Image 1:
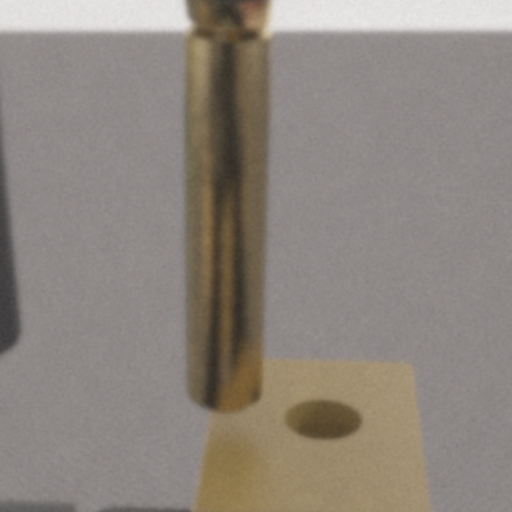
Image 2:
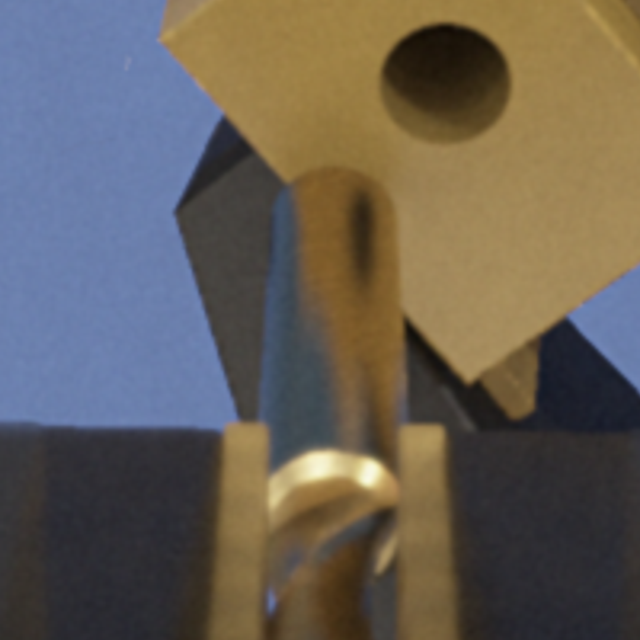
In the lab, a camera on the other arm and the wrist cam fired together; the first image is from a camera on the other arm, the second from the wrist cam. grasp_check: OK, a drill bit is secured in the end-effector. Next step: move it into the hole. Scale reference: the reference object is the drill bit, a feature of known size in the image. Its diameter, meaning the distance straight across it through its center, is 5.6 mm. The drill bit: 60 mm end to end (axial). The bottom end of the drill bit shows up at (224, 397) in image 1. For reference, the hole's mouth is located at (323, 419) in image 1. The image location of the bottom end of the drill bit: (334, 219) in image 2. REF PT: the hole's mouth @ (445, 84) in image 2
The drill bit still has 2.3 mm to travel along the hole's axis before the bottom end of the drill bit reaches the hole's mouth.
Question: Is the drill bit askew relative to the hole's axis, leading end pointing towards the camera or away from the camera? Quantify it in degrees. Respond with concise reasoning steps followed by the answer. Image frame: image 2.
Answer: Leading end at (334, 219)
30 mm back along its center line: (333, 575)
If it were straight, that would be at (319, 585)
The difference has a component of 9.9 px towards the camera
At about 25.35 px/mm, that's 9.9 / 25.35 = 0.4 mm
Its back end leans asin(0.4 / 30) = 1° that way, so its leading end points away from the camera
Answer: Away, 1 deg
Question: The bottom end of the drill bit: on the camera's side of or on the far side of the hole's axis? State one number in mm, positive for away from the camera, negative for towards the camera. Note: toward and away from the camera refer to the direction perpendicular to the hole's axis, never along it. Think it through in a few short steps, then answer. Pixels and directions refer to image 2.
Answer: Image 2: leading end at (334, 219), hole at (445, 84)
Image 1: leading end at (224, 397), hole at (323, 419)
Let g be the gap along the axis, d the offset away from image 2's camera, and s the offset to the right in image 2
s ≈ -4.9 mm
In image 2 it looks 5.7 mm out along the axis: 0.37 g + 0.93 d + 0.05 s = 5.7
In image 1 it looks 1.3 mm out along the axis: 0.86 g - 0.4 d - 0.32 s = 1.3
Solving: g = 2.2 mm, d = 5.5 mm
Answer: 5.5
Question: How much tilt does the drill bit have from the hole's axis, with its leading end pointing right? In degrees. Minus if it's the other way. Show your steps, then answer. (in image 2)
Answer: Leading end at (334, 219)
30 mm back along its center line: (333, 575)
If it were straight, that would be at (319, 585)
The difference has a component of 14.2 px right
At about 29.34 px/mm, that's 14.2 / 29.34 = 0.5 mm
Its back end leans asin(0.5 / 30) = 1° that way, so its leading end points left
Answer: -1
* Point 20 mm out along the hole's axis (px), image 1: (331, 162)
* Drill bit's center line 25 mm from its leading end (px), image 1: (227, 56)
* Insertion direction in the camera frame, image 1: [0.00, 0.89, 0.45]
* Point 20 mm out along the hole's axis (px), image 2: (456, 282)
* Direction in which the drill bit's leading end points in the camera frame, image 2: [0.07, -0.34, 0.94]
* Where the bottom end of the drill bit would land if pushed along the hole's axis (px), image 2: (335, 198)
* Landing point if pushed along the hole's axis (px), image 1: (224, 424)
